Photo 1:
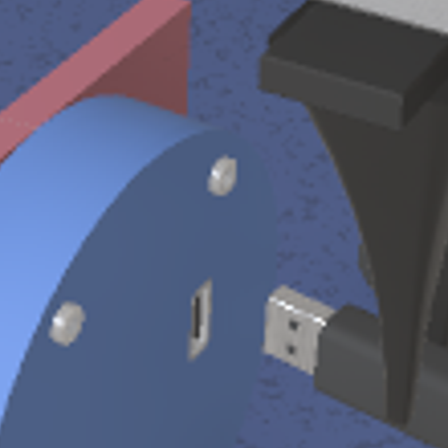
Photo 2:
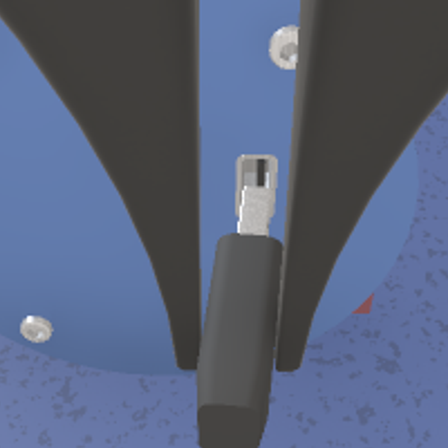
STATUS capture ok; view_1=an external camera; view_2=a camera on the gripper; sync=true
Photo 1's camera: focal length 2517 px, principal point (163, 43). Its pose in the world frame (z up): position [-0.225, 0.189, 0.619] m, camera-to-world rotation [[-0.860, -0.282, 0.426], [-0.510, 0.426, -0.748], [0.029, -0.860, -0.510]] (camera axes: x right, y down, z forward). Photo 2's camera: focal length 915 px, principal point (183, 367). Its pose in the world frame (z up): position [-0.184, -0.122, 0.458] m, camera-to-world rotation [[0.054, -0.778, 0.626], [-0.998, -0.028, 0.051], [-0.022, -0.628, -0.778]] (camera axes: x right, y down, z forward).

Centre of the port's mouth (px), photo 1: (200, 320)
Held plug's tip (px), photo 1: (271, 317)
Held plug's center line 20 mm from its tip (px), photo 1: (370, 364)
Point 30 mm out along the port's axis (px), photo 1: (352, 377)
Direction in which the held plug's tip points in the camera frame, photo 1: [-0.81, -0.34, 0.47]
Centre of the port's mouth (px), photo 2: (255, 187)
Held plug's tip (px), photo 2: (256, 213)
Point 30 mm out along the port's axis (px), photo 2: (255, 310)
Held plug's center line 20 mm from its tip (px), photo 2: (244, 304)
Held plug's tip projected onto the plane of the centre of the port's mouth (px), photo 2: (256, 159)
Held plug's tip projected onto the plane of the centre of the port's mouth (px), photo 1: (201, 291)
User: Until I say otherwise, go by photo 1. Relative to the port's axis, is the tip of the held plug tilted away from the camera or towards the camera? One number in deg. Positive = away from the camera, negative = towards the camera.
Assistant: 2.5
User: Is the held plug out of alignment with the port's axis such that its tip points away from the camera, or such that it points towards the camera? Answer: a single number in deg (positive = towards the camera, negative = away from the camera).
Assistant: -2.5
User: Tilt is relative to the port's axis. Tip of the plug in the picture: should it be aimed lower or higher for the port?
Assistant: lower
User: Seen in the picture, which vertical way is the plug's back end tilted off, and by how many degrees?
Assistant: Down, 4.5°
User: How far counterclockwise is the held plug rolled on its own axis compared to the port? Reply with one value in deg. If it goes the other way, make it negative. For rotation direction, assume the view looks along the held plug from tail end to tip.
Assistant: 0.0
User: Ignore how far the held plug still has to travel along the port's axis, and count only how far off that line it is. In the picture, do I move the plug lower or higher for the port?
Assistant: Move it lower in the picture.
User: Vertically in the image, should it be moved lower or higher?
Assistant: Lower
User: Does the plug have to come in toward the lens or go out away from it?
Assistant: out
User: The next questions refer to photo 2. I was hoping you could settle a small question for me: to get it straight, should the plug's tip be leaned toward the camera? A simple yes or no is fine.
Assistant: No
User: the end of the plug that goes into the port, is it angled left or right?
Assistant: right
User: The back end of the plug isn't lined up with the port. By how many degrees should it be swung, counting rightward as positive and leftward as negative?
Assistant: +4.8°
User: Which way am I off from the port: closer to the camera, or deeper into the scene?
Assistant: Closer to the camera.
